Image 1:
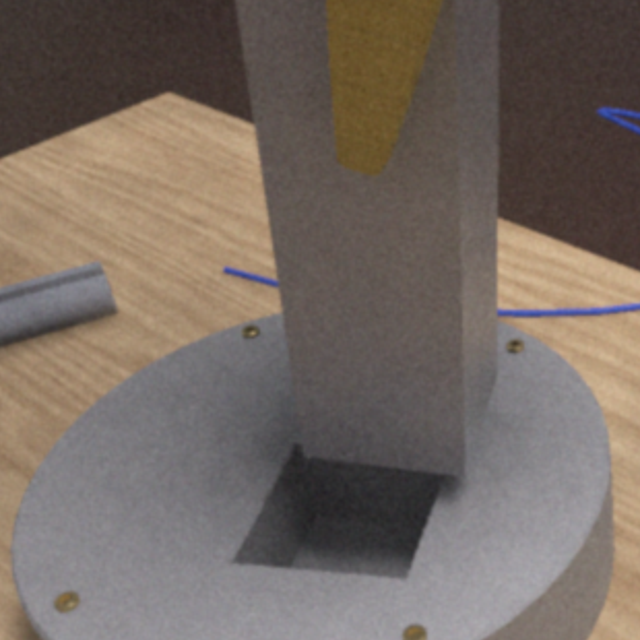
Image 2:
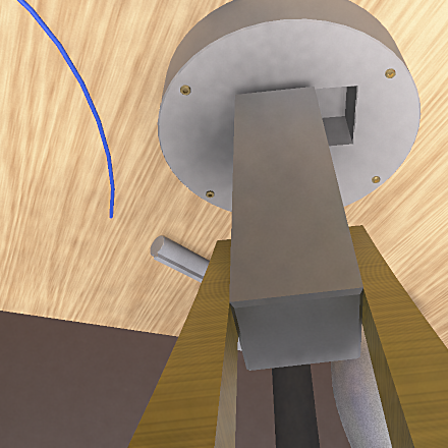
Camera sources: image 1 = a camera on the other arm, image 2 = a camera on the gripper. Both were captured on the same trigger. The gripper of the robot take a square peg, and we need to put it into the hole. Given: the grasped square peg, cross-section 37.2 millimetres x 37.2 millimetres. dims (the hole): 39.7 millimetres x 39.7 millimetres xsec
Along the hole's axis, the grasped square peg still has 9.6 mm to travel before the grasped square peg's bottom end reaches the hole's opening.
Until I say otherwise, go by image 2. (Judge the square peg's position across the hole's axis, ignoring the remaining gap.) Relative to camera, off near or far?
Near

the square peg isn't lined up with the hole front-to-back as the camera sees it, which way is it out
forward, toward the camera

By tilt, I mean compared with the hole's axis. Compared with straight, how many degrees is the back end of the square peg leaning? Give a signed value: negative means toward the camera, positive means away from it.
-6°

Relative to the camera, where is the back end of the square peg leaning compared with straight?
Toward the camera

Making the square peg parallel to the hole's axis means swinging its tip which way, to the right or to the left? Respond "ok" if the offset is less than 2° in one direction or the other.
ok

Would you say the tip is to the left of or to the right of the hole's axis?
left

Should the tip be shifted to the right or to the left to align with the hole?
right

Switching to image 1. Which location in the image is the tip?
(405, 417)

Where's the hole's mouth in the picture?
(346, 505)

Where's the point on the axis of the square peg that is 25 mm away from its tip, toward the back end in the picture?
(399, 332)

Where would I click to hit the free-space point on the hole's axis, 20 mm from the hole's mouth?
(330, 439)

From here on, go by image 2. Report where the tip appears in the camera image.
(277, 121)

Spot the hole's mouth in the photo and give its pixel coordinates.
(317, 120)

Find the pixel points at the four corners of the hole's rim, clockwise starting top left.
(277, 92), (357, 86), (352, 144), (281, 150)

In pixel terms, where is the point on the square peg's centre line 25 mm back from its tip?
(281, 152)

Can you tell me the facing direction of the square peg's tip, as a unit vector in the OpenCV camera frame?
[-0.07, -0.60, 0.80]

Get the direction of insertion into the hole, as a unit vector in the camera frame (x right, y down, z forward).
[-0.08, -0.68, 0.73]

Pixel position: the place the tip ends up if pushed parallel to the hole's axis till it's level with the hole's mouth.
(276, 109)

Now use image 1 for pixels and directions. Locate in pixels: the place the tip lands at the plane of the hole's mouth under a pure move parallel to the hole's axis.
(411, 448)

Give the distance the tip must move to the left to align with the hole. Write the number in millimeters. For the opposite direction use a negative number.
17.5

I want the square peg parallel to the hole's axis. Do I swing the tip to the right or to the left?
right
